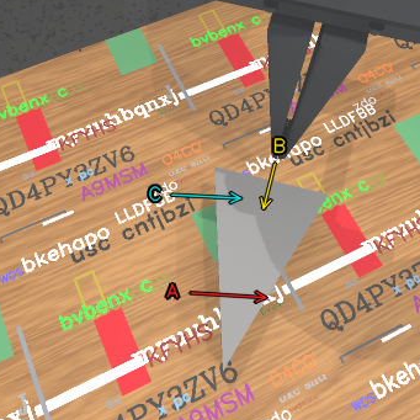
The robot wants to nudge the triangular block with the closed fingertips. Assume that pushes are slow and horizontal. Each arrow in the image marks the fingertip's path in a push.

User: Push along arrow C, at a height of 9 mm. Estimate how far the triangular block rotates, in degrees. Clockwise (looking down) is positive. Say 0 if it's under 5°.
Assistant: 22

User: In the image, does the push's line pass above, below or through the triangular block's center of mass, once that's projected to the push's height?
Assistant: Above it

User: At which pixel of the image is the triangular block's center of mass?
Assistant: [252, 249]

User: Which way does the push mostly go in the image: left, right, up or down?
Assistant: right

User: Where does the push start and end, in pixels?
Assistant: From [171, 194] to [240, 198]
